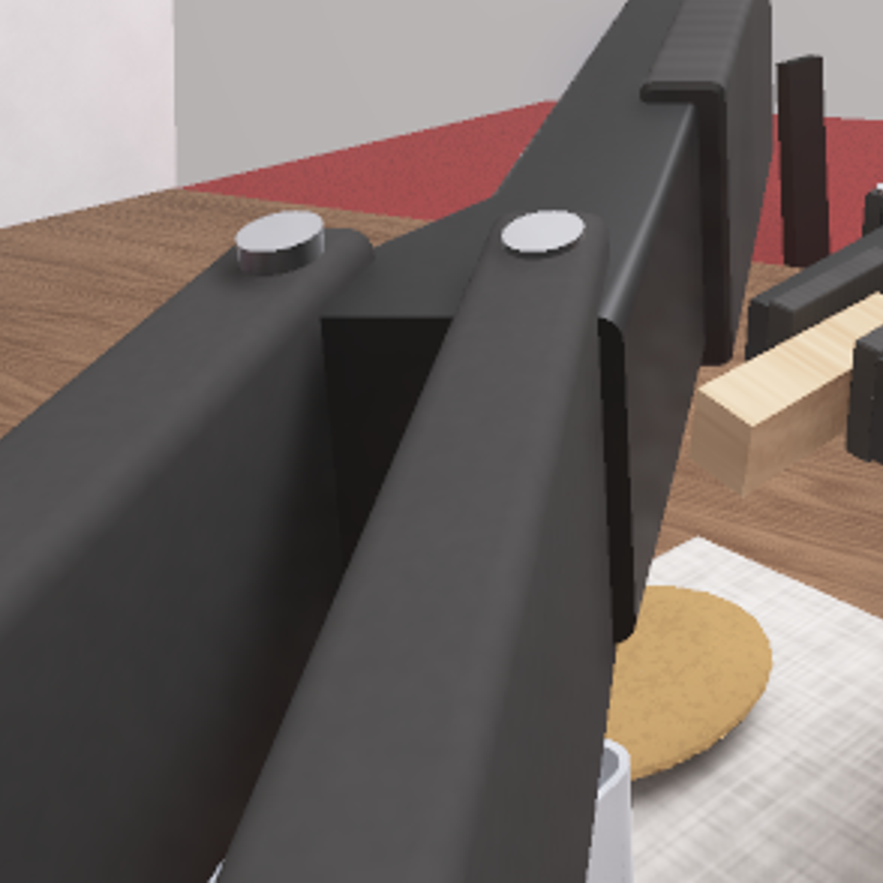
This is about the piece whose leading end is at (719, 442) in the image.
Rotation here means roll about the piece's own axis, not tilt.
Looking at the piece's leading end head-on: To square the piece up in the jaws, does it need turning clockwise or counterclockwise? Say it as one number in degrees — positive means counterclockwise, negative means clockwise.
+5
